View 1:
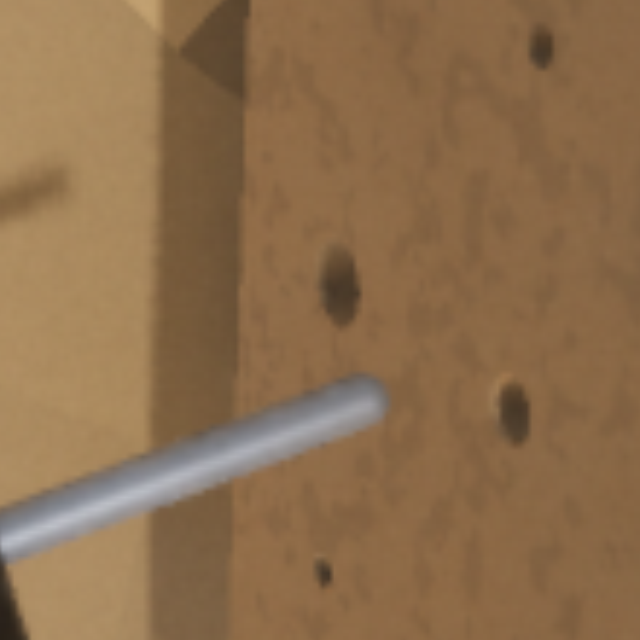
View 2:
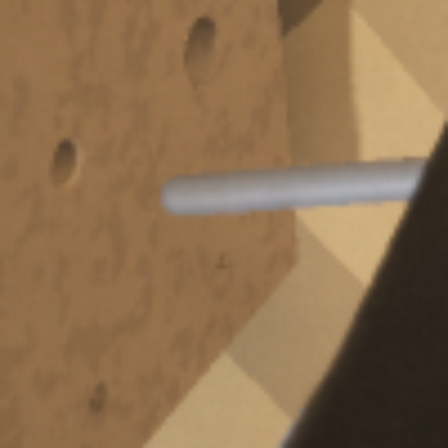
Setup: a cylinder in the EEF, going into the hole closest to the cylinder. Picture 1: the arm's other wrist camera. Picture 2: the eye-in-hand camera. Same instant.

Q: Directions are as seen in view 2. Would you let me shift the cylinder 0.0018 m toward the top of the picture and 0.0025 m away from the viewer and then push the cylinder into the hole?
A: No. That move goes the wrong way. Tilt the cylinder's rear end 11° toward the bottom of the picture and 7° away from the viewer, pivoting on its tip. Move the cylinder 0.0018 m toward the top of the picture and 0.0025 m toward the viewer. Then guide it straight in.
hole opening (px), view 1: [510, 411]
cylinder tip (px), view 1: [385, 390]
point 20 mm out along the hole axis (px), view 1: [272, 449]
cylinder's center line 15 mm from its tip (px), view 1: [205, 459]
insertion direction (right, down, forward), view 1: [0.95, -0.13, 0.28]
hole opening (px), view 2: [67, 164]
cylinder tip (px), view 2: [164, 196]
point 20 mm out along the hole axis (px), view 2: [242, 190]
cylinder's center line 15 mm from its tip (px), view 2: [292, 187]
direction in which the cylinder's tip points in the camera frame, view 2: [-0.92, 0.11, 0.37]
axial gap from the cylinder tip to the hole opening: 0.0103 m
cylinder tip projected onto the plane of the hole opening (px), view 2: [76, 183]
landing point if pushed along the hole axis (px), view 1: [505, 372]
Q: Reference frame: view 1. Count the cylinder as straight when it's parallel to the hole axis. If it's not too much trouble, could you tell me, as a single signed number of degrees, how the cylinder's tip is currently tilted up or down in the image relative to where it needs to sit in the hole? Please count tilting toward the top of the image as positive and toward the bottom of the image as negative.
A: +11°
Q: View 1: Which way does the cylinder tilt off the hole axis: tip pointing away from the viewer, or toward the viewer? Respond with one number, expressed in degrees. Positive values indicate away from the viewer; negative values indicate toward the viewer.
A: -6
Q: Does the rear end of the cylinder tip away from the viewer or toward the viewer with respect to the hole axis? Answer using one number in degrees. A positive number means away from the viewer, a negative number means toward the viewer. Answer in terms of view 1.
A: 6
